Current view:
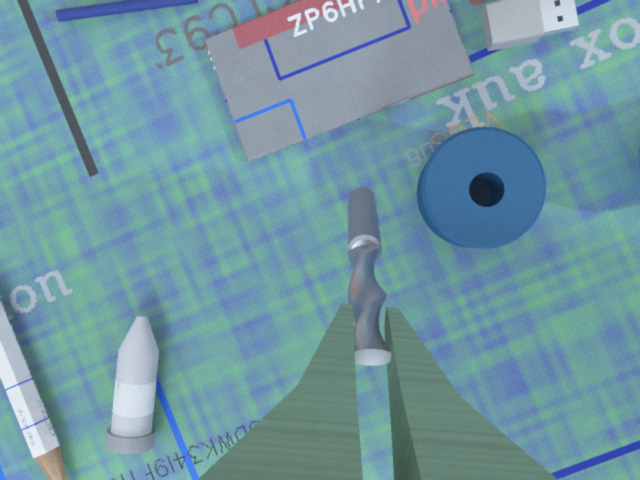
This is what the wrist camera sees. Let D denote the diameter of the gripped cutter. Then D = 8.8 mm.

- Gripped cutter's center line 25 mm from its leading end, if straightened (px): [359, 192]
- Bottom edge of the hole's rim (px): [486, 207]
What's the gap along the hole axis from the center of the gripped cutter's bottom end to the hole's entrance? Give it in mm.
Can't tell exactly when looking along the axis: probably 0 to 8 mm. A side view would help.
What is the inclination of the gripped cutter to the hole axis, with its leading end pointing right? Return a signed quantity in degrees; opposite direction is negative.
-3
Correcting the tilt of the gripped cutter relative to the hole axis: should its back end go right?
No
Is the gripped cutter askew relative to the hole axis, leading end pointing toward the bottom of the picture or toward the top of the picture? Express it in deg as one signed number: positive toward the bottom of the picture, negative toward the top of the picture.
-26
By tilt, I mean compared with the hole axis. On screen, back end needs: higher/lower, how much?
Higher, 26°
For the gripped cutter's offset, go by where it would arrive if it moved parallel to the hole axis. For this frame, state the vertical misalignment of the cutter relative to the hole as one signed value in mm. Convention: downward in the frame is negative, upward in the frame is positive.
-3.1 mm
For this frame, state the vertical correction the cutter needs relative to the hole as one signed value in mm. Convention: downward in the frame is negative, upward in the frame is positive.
+3.1 mm
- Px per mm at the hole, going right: 3.3
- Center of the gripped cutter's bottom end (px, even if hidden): [361, 199]
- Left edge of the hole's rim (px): [468, 189]
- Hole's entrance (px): [486, 189]
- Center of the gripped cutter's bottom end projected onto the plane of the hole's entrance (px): [362, 200]
